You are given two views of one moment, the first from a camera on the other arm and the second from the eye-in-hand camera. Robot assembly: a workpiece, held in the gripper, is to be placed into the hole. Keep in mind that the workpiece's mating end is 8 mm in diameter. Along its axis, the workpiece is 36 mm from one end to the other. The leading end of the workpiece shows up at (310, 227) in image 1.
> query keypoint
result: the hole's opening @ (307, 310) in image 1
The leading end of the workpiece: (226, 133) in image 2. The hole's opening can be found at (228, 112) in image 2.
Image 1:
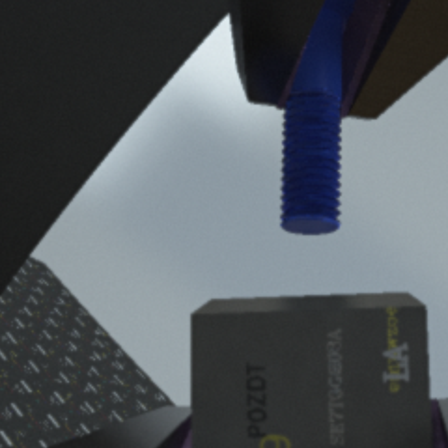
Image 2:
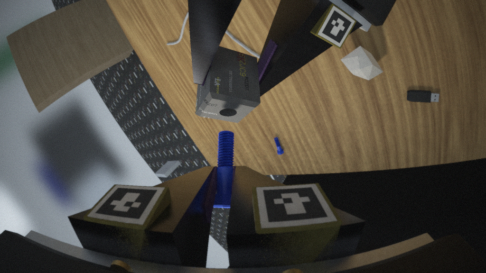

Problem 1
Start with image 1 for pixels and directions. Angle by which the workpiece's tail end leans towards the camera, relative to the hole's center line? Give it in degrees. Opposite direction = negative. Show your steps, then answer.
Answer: Tip at (310, 227)
20 mm back along its center line: (313, 85)
If it were straight, that would be at (309, 85)
The difference has a component of 0.6 px farther from the camera
At about 3.05 px/mm, that's 0.6 / 3.05 = 0.2 mm
Its tail end leans asin(0.2 / 20) = 1° that way, so its tip points closer to the camera
Answer: -1

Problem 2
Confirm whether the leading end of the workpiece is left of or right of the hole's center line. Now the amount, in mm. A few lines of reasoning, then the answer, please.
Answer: Tip at (310, 227), hole at (307, 310)
Gap along the axis ≈ 10.9 mm
Pushed straight in, it lands at (311, 311)
Its miss has a component of 4.2 px right
Scale that way ≈ 8.0 px/mm
Offset = 4.2 / 8.0 = 0.5 mm
Answer: right, 0.5 mm
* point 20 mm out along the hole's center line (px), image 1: (305, 157)
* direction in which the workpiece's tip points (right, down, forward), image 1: [0.01, 0.99, -0.17]
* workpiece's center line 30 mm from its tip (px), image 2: (224, 194)
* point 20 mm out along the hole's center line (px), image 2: (228, 150)
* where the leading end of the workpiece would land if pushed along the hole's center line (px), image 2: (226, 113)

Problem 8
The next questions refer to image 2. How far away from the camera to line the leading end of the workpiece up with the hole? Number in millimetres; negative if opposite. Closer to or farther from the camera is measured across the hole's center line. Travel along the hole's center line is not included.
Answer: -1.0
